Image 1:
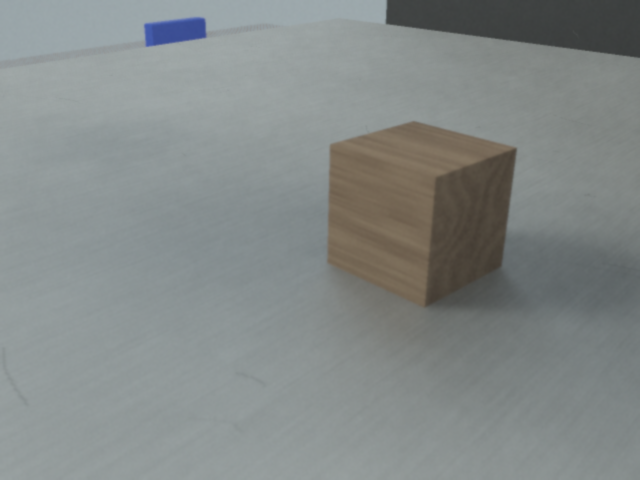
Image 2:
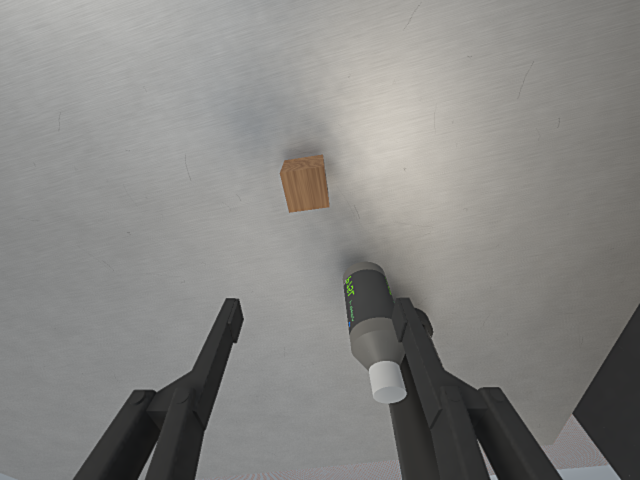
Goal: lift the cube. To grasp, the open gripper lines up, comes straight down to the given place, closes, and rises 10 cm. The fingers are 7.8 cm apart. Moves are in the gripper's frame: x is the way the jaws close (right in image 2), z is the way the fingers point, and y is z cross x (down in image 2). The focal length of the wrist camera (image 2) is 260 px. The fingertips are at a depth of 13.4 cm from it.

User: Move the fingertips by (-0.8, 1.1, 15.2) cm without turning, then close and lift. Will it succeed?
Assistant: No.

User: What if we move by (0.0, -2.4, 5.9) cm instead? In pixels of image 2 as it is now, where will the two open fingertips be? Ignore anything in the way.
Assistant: (258, 214) and (376, 214)

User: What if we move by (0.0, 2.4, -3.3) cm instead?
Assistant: (232, 401) and (402, 400)

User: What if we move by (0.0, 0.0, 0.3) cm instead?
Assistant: (243, 305) and (392, 304)

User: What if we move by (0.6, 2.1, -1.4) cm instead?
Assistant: (253, 358) and (406, 357)

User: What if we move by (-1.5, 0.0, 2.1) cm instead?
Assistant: (223, 281) and (358, 281)

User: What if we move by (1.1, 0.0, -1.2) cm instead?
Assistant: (258, 329) and (422, 328)

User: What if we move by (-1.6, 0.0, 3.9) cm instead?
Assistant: (231, 262) and (353, 262)

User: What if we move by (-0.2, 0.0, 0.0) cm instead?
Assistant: (237, 308) and (389, 308)
